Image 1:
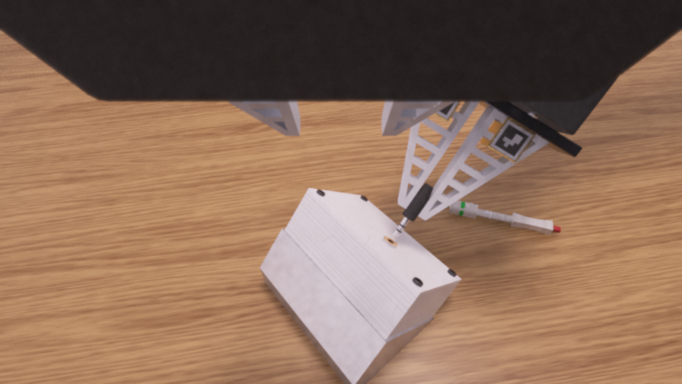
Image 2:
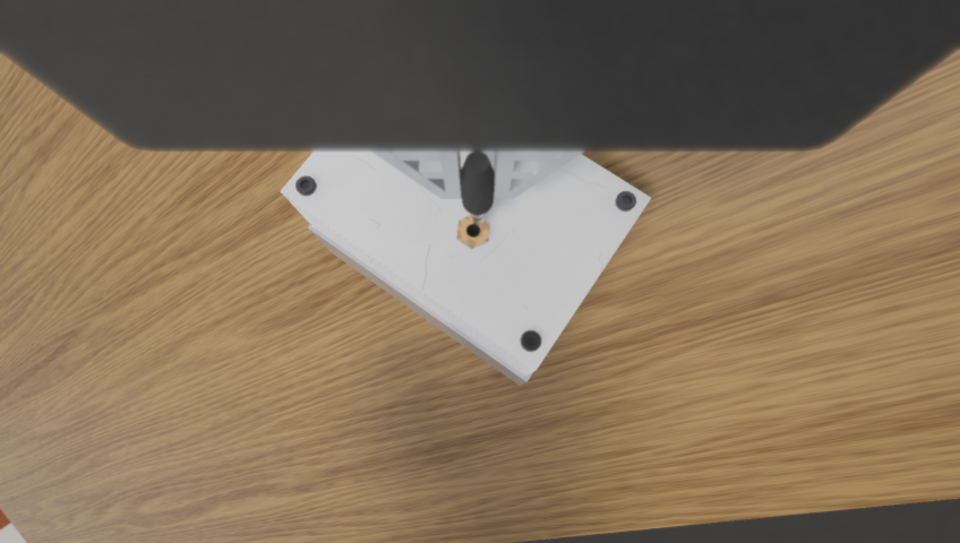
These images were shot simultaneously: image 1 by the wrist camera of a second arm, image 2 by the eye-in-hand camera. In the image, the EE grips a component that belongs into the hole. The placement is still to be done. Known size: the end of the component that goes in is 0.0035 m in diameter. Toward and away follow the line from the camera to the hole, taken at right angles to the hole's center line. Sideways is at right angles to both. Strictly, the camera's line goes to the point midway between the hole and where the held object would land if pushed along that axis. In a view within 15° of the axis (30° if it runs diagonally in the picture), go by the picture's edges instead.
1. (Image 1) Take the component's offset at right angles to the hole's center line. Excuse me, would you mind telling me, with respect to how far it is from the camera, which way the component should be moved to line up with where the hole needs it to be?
Nearer the camera

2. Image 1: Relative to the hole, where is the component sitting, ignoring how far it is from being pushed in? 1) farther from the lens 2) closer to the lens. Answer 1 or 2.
1

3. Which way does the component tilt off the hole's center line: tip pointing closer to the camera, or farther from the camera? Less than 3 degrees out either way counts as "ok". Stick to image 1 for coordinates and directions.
ok

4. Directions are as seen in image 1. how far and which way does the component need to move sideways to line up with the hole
0.7 mm left

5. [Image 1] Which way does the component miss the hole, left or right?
right

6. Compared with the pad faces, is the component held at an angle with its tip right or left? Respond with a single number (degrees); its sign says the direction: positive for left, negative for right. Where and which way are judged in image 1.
0
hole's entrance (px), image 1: (390, 241)
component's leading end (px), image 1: (394, 236)
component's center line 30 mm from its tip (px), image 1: (423, 193)
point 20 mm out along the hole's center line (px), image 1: (409, 212)
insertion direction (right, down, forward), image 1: [-0.50, 0.82, 0.27]
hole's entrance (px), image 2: (473, 230)
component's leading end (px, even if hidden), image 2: (477, 219)
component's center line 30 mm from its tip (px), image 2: (477, 173)
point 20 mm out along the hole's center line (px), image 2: (472, 204)
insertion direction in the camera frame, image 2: [0.00, 0.23, 0.97]
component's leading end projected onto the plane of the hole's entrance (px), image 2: (477, 222)
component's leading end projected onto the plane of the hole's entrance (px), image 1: (392, 240)

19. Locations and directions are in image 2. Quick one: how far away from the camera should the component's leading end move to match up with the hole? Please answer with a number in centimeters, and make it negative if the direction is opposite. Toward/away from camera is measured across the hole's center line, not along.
-0.23

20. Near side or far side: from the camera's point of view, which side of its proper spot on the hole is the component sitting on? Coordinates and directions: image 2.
Far side
